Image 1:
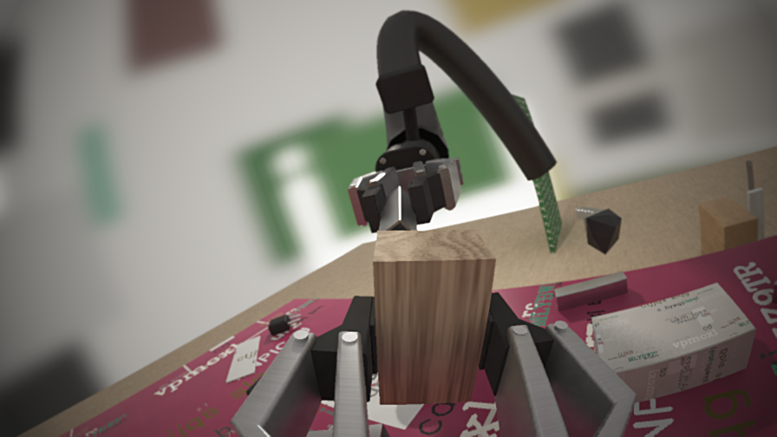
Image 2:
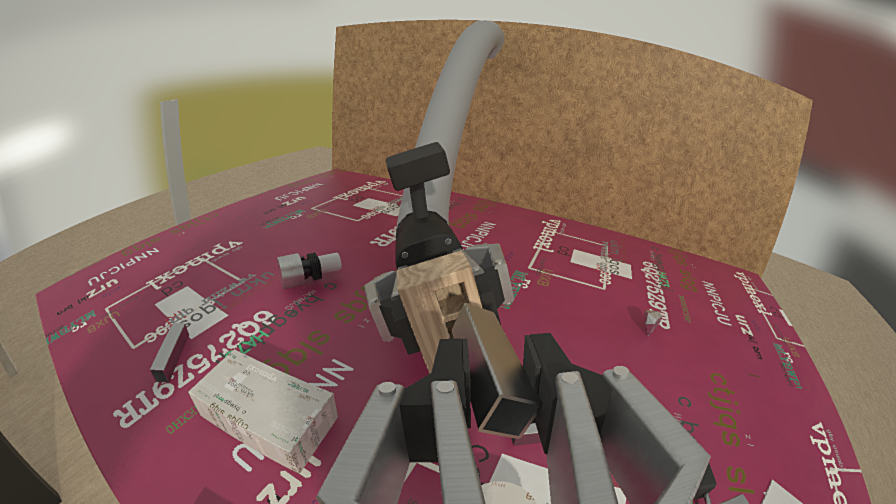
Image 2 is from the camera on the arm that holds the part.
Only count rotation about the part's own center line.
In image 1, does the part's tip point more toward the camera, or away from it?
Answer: toward

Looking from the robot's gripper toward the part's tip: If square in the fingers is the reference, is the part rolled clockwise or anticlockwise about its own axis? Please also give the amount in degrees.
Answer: 26° clockwise

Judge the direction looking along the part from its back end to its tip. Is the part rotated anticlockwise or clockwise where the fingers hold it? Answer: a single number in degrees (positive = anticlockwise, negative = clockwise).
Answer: -26

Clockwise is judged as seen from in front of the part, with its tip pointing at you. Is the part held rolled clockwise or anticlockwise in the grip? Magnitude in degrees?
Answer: 26° anticlockwise

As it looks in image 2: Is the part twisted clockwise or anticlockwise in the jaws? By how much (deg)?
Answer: 26° clockwise
